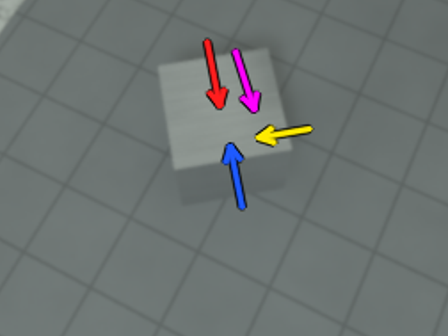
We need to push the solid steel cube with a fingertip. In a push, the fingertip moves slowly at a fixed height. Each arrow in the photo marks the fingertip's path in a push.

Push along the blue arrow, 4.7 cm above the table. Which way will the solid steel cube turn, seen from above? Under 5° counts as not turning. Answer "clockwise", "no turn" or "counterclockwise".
no turn
